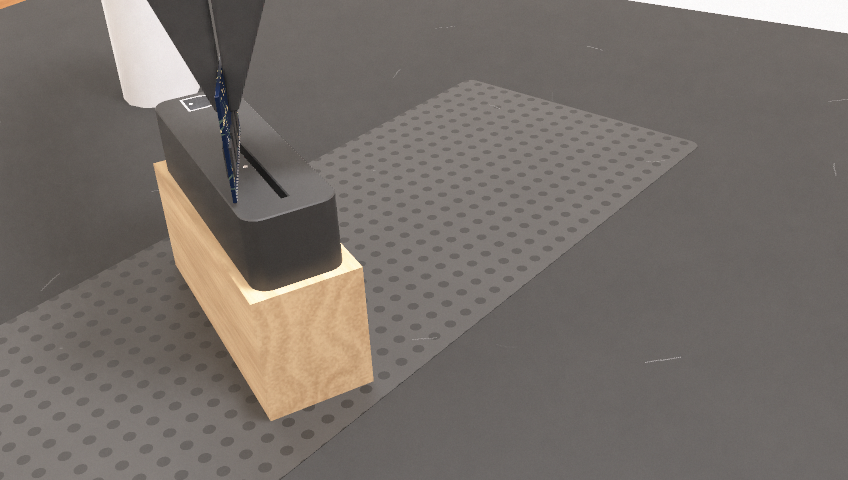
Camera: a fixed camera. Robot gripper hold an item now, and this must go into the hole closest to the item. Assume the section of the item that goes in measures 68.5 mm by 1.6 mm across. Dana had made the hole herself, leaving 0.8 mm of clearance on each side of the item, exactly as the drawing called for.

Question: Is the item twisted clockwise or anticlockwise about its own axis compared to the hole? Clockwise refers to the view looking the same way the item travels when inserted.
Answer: clockwise
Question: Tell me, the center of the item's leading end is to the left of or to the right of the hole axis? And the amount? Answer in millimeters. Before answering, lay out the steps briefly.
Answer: Leading end at (237, 165), hole at (255, 164)
Gap along the axis ≈ 2.1 mm
Pushed straight in, it lands at (238, 169)
Its miss has a component of 18.3 px to the left
Scale that way ≈ 2.27 px/mm
Offset = 18.3 / 2.27 = 8.1 mm
=> 8.1 mm left
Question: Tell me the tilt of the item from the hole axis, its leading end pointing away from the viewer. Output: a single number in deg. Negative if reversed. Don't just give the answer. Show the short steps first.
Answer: If it were straight, the item would be seen about 63° from end-on
It's seen about 63° from end-on
Its tail end leans 63 - 63 = 0°
=> 0
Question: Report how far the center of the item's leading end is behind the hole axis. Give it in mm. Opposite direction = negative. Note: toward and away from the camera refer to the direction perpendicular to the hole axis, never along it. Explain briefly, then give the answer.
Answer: Leading end at (237, 165), hole at (255, 164)
Gap along the axis ≈ 2.1 mm
Pushed straight in, it lands at (238, 169)
Its miss has a component of 2.8 px toward the viewer
Scale that way ≈ 1.02 px/mm
Offset = 2.8 / 1.02 = 2.7 mm
=> -2.7
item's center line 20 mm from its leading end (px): (230, 124)
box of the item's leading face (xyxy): [233, 133, 240, 202]
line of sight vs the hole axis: 63°
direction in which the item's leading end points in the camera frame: [0.04, 0.84, 0.54]
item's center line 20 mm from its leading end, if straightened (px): (230, 124)
